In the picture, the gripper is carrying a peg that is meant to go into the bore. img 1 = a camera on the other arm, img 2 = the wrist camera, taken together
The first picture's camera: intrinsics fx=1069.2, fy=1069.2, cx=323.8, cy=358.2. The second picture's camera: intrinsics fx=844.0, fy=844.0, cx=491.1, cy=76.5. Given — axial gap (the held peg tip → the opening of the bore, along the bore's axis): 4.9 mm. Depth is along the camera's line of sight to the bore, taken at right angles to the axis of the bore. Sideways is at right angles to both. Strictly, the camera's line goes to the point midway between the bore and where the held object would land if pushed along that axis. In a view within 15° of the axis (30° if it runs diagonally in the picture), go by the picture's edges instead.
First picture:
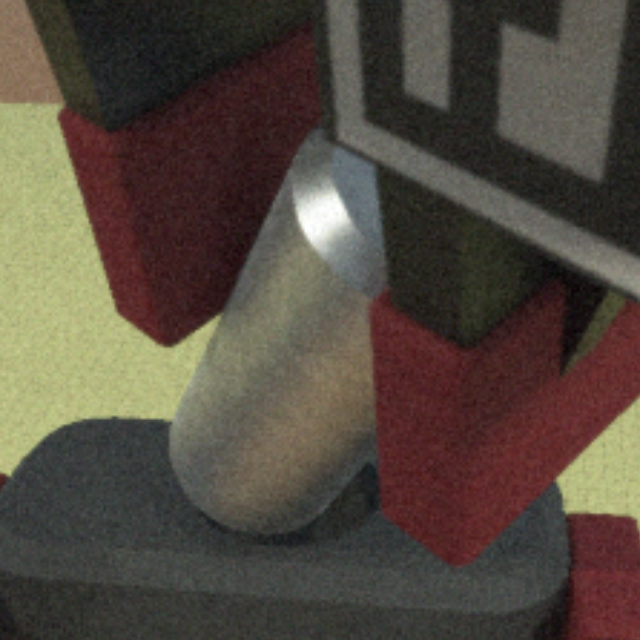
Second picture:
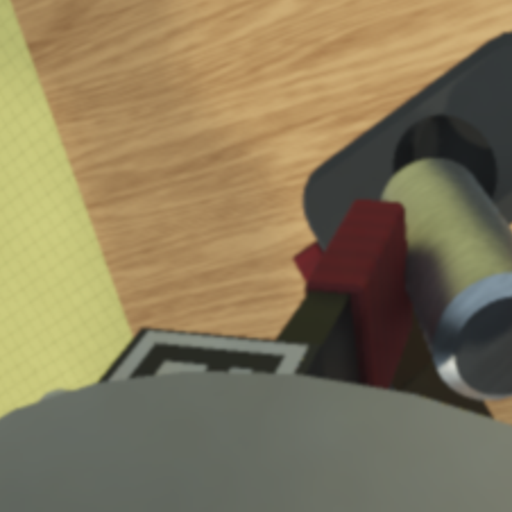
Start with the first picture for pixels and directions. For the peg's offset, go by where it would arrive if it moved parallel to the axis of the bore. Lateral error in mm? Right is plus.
-3 mm

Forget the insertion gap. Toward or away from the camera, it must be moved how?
Away from the camera

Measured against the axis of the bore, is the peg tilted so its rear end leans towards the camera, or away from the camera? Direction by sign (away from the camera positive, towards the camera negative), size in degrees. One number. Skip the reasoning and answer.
-33

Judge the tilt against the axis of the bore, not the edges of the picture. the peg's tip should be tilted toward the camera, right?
yes

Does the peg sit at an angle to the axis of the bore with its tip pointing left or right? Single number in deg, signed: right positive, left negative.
-17
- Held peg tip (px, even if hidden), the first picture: (252, 457)
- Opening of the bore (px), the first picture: (288, 487)
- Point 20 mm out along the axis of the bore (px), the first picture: (282, 281)
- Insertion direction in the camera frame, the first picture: [0.01, 0.88, 0.47]
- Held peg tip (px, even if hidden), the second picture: (428, 203)
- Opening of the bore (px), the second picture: (444, 170)
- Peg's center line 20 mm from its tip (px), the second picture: (463, 266)
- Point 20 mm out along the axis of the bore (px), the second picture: (383, 202)
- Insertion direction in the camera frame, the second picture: [0.33, -0.10, 0.94]
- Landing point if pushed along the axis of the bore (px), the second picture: (441, 195)
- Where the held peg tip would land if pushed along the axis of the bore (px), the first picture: (254, 504)

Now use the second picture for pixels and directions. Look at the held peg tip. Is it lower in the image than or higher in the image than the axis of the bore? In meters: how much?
0.003 m lower

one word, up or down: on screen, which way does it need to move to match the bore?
up
